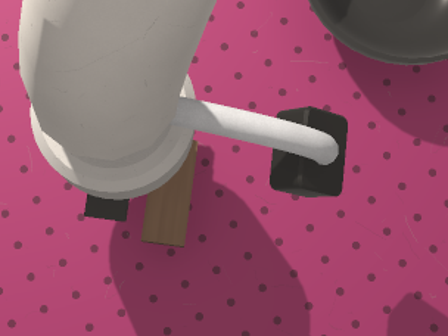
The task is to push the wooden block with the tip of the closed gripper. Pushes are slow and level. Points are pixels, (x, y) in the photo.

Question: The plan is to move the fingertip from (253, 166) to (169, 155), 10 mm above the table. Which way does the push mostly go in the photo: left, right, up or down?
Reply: left

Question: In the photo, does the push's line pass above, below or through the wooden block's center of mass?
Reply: Above it

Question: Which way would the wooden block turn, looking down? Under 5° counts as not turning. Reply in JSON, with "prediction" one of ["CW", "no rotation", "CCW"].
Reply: {"prediction": "CCW"}
